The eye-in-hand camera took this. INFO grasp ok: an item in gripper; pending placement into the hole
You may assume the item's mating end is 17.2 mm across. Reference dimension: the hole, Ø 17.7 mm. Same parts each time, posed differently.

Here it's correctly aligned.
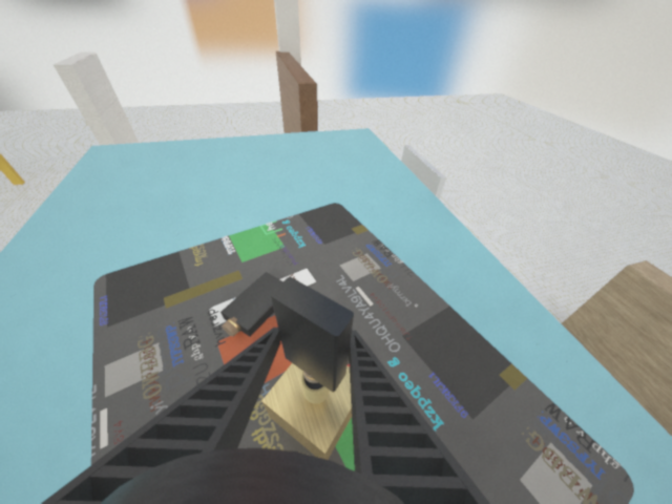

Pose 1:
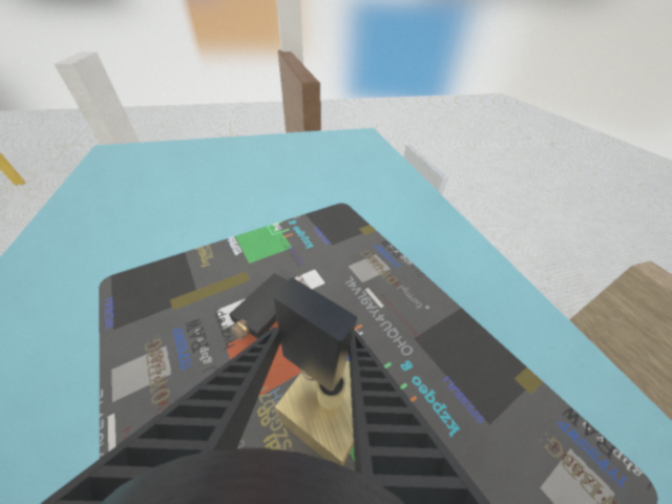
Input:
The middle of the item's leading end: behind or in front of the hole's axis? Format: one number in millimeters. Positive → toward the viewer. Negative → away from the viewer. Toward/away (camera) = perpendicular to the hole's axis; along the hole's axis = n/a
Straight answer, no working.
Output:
-7.5
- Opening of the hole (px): (331, 382)
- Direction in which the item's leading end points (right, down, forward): [-0.09, 0.69, 0.72]

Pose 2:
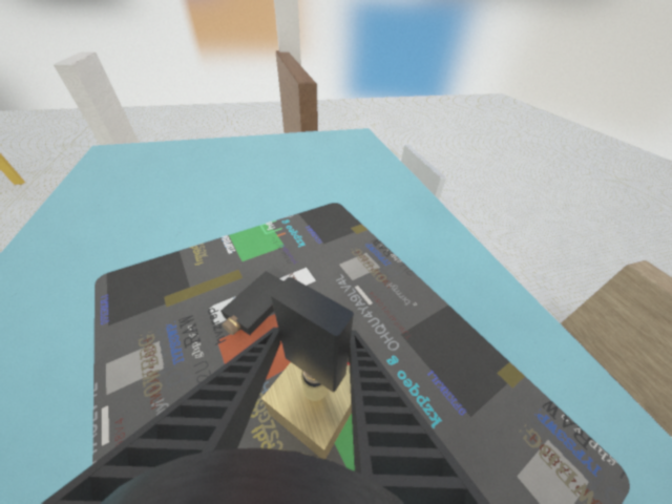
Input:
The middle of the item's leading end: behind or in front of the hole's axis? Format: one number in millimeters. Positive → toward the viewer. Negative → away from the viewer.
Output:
+2.4
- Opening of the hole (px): (314, 374)
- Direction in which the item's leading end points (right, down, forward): [-0.04, 0.72, 0.69]

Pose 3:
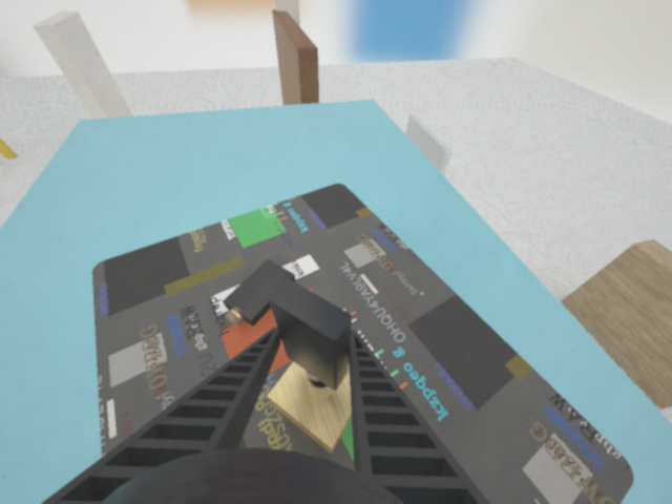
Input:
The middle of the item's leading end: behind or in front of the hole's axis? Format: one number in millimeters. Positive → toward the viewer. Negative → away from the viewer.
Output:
-2.6
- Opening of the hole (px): (321, 374)
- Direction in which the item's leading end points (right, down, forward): [-0.02, 0.69, 0.72]

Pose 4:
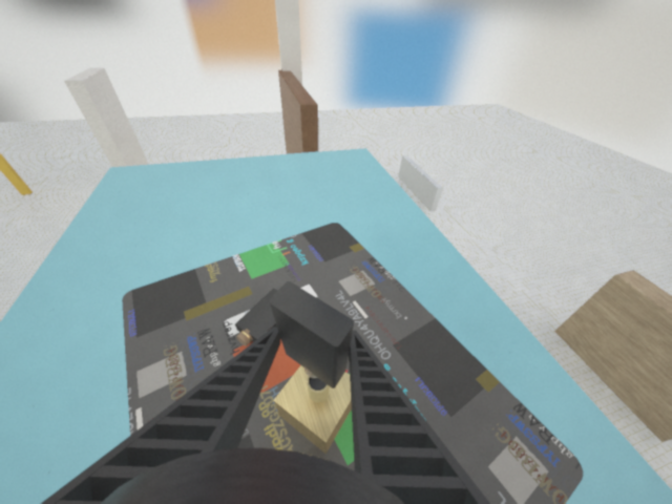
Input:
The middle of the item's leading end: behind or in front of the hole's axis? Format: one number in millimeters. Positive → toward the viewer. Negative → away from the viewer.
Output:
+13.4
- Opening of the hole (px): (318, 380)
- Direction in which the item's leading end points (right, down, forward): [-0.04, 0.65, 0.76]

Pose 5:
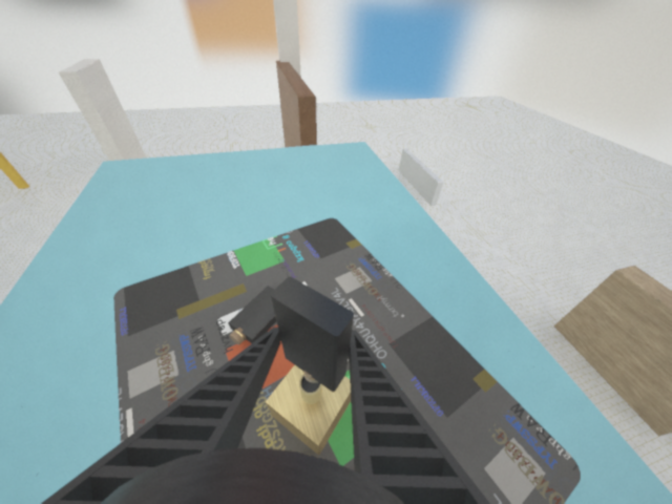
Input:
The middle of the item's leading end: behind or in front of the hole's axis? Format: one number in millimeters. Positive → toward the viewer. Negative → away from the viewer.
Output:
+13.3
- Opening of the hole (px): (310, 382)
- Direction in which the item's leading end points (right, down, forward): [-0.04, 0.72, 0.70]

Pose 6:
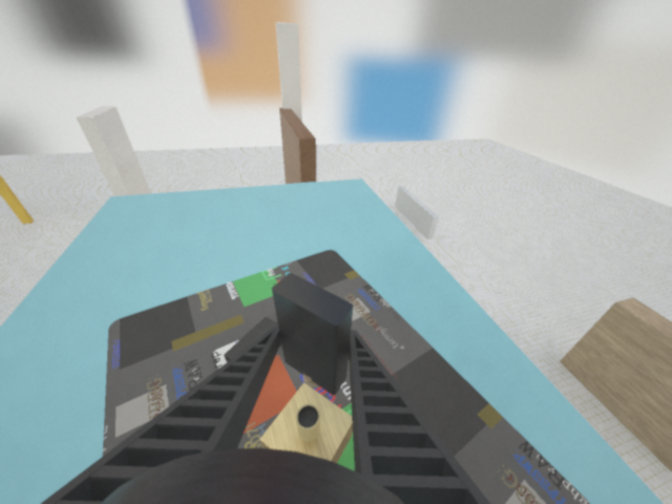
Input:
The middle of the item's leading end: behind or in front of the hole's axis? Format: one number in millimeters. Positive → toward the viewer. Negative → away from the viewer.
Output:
+1.6
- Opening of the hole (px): (308, 416)
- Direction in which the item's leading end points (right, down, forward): [-0.04, 0.78, 0.62]

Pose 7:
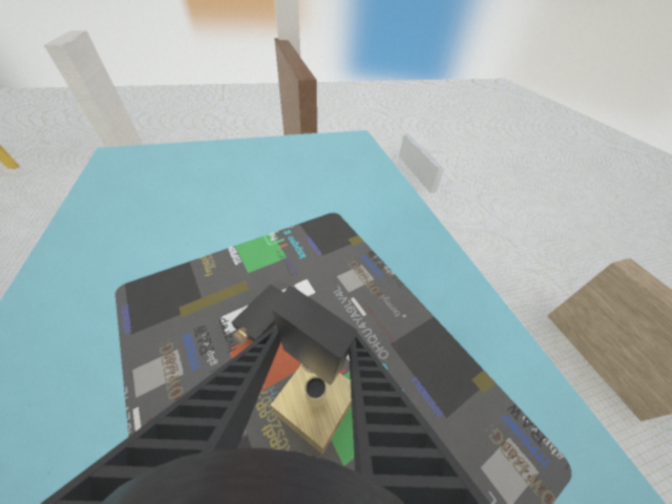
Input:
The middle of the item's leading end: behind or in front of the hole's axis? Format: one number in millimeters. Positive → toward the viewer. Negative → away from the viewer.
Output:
-0.3
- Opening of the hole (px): (315, 387)
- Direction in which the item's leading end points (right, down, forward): [-0.10, 0.57, 0.81]
